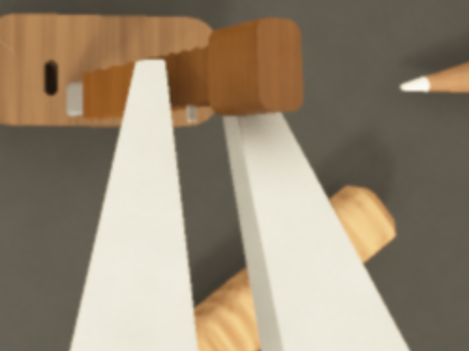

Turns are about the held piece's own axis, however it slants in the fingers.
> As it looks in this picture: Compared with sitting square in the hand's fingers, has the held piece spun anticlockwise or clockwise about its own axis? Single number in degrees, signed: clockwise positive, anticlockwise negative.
-1
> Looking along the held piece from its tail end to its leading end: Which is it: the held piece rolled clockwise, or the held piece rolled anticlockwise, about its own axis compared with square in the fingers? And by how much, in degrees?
Anticlockwise, 1°
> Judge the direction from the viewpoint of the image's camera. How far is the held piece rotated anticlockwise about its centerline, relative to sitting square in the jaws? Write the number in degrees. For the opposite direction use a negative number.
1
